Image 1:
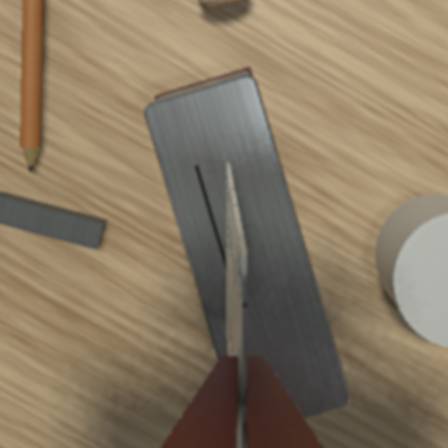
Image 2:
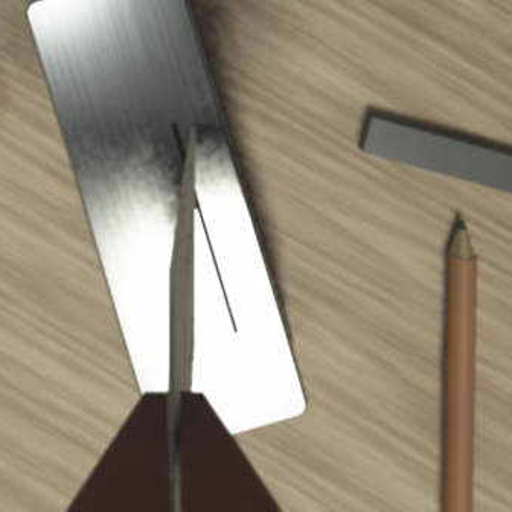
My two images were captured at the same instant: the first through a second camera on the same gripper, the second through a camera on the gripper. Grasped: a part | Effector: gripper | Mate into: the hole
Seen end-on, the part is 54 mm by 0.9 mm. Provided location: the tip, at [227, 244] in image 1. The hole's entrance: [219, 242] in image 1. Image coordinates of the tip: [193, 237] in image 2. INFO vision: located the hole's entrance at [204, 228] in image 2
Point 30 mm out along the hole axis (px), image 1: [217, 278]
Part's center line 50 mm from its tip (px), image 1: [234, 313]
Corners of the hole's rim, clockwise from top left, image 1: [195, 168], [198, 167], [243, 316], [239, 317]
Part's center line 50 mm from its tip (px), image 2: [184, 340]
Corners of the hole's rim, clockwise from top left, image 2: [171, 127], [177, 125], [238, 329], [232, 330]
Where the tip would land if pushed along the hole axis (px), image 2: [193, 231]
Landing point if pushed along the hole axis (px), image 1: [227, 240]
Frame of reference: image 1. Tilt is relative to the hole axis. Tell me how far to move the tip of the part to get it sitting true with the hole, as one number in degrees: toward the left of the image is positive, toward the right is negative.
-2°
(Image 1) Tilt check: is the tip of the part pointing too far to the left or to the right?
left
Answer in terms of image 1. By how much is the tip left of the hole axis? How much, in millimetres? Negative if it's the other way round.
-3
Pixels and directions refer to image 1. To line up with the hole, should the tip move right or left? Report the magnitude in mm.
Left, 3 mm
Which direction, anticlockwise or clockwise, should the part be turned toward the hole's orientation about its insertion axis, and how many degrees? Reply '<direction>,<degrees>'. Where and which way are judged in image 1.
anticlockwise,17
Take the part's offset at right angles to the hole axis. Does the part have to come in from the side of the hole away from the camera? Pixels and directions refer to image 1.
No
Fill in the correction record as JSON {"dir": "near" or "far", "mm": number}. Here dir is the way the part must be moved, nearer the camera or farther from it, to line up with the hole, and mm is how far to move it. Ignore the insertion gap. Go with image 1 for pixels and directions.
{"dir": "far", "mm": 1}
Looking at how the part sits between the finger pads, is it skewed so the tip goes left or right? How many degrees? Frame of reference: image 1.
Left, 3°
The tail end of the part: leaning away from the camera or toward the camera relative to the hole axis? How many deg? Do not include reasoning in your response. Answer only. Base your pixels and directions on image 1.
Toward, 1°
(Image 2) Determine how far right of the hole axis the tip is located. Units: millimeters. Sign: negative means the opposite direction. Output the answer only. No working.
-3
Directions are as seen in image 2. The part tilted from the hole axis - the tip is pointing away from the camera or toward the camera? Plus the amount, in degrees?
0°
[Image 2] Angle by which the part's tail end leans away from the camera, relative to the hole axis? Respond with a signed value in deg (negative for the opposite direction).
0
